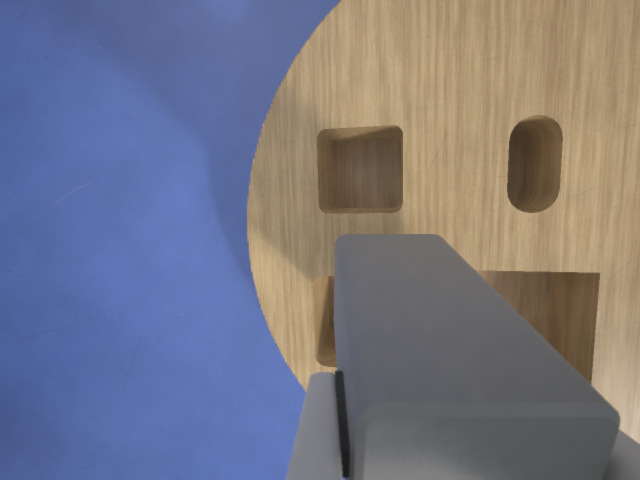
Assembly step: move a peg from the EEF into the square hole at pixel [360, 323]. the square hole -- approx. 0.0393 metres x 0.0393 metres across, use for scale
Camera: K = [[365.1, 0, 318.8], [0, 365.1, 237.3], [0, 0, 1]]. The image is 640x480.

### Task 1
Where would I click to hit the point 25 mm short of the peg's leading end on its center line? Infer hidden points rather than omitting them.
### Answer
[401, 320]

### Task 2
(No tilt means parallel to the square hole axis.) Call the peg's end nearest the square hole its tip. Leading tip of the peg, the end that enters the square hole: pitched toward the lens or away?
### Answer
Toward the lens

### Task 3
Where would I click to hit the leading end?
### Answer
[386, 283]

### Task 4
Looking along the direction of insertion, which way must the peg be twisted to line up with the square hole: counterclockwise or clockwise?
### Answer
counterclockwise

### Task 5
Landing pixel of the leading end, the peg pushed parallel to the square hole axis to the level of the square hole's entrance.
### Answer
[387, 273]

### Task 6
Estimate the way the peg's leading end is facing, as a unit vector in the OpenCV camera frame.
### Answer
[0.00, -0.32, 0.95]

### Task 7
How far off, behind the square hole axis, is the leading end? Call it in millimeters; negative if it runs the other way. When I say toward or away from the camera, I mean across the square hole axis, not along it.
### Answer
-22.8

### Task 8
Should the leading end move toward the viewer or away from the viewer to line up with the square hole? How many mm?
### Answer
away, 22.8 mm

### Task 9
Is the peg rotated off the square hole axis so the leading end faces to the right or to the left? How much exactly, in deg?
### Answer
left, 12 degrees

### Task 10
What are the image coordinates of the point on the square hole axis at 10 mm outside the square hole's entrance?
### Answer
[358, 333]

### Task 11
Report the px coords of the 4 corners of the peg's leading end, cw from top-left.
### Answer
[338, 236], [441, 236], [431, 326], [336, 326]

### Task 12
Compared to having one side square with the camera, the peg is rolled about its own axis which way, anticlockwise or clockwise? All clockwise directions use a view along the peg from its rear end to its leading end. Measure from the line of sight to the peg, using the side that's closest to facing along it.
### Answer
clockwise

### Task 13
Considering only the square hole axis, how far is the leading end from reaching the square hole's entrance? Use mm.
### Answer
15.1 mm
